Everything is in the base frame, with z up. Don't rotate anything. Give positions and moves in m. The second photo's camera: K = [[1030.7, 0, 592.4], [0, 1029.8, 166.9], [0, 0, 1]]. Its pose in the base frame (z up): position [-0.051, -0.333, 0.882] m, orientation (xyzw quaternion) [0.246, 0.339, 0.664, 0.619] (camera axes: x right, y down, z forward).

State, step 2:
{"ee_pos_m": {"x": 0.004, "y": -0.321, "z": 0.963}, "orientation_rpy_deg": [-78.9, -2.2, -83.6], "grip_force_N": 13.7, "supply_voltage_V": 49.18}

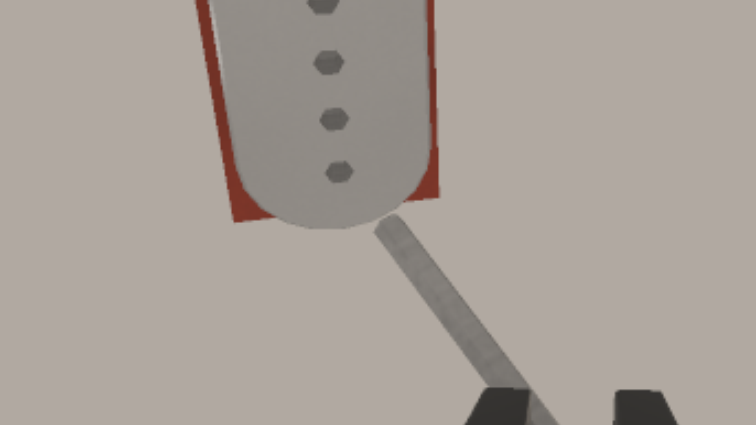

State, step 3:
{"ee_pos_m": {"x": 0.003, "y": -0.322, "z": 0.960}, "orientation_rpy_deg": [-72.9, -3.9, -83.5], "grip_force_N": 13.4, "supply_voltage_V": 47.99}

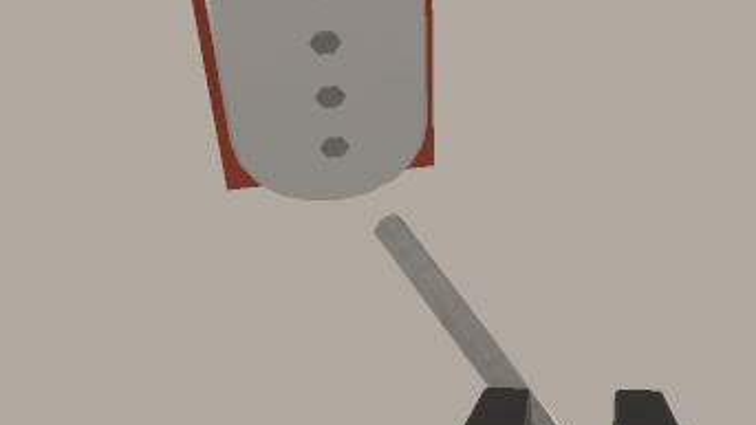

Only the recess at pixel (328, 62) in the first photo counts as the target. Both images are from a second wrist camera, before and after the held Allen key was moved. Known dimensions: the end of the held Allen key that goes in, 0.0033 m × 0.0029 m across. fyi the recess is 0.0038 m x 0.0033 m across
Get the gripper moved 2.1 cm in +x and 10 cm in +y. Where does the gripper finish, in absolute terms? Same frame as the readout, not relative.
{"x": 0.024, "y": -0.222, "z": 0.960}
